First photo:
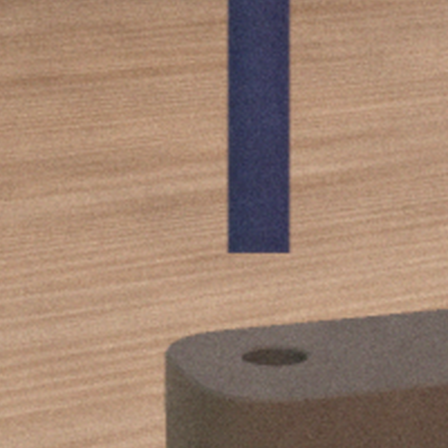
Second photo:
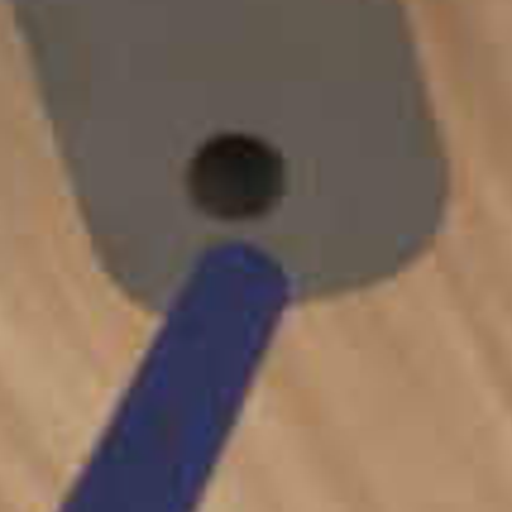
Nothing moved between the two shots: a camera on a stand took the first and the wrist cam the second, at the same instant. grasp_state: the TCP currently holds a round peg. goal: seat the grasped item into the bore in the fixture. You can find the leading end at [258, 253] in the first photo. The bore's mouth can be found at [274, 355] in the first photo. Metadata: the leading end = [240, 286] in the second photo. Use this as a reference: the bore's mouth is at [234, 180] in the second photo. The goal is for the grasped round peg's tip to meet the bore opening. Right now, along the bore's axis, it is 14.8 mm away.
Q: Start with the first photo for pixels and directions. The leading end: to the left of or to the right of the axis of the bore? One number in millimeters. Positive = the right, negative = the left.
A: -2.2
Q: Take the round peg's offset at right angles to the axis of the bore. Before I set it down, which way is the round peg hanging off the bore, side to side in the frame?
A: Left
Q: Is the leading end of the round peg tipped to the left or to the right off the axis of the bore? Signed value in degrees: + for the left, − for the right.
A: 0
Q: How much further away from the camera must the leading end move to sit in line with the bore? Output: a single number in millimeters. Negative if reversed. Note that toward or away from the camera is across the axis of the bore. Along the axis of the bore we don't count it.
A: 0.3
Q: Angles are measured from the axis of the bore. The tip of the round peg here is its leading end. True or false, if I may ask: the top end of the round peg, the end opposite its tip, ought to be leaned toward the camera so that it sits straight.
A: True
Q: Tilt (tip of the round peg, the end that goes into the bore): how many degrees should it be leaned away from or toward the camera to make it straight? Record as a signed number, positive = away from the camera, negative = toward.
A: 15°
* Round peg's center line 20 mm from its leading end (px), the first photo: [258, 107]
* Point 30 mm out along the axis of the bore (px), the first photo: [275, 144]
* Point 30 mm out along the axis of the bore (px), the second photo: [242, 363]
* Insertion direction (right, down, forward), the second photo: [0.05, -0.29, 0.95]
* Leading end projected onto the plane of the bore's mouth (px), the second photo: [236, 202]
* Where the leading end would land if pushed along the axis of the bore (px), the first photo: [258, 355]
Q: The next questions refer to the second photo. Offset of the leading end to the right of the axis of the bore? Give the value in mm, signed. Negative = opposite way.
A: 0.1
